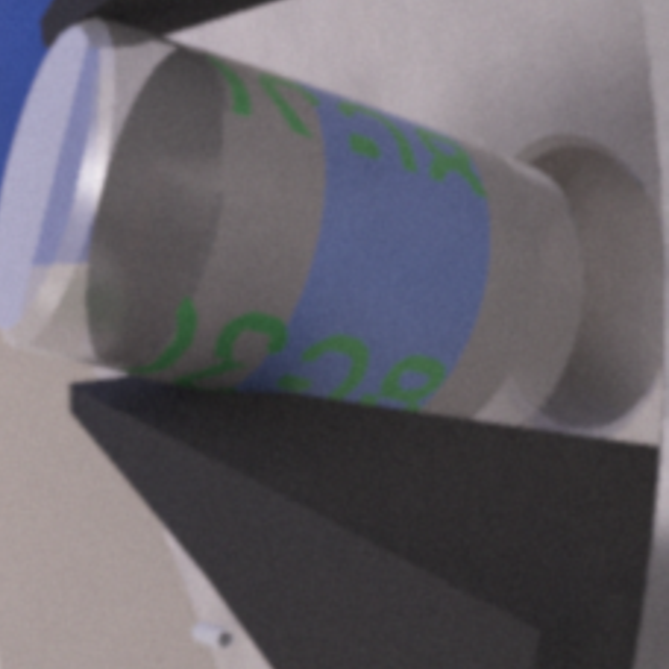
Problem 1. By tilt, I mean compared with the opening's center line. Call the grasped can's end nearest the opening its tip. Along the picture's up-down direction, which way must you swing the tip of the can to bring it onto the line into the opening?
Upward
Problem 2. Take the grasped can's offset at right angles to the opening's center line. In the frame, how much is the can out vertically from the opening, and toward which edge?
1.1 mm, toward the bottom edge
